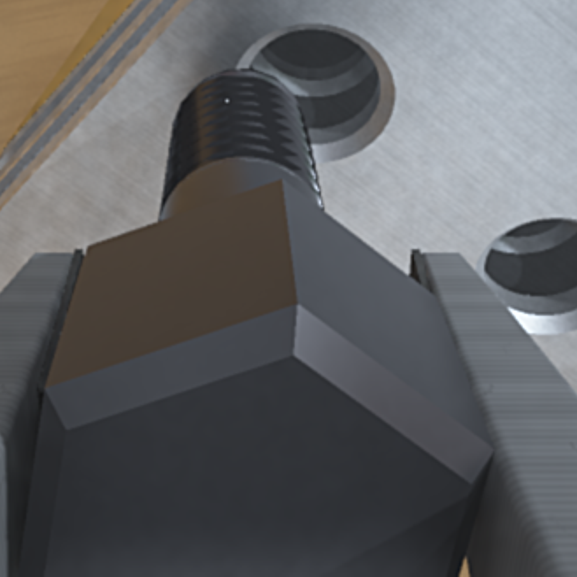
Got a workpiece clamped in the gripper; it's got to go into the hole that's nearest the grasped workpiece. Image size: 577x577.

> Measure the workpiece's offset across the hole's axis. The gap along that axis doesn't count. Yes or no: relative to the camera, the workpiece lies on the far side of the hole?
Yes
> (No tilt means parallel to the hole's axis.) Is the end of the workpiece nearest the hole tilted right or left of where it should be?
left
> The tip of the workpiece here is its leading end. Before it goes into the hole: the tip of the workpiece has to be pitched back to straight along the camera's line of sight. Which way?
Toward the lens
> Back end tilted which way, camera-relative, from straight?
Toward the camera.
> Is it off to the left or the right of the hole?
left
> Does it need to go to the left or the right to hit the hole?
right
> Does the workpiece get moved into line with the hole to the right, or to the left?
right
